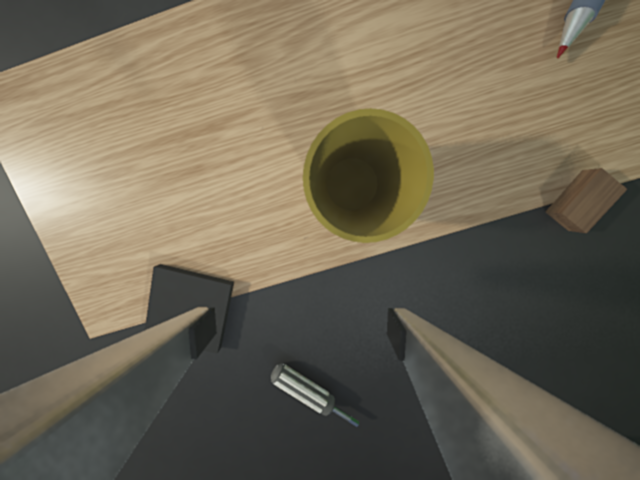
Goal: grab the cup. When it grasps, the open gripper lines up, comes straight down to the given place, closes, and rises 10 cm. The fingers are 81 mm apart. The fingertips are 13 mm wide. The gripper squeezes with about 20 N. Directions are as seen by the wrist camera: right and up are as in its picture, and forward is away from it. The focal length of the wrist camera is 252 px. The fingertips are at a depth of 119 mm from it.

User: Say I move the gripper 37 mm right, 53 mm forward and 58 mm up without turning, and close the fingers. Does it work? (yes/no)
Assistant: yes

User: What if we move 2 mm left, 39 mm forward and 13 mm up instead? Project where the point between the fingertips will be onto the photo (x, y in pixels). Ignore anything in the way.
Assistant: (303, 280)

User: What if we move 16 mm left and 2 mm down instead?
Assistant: (266, 325)
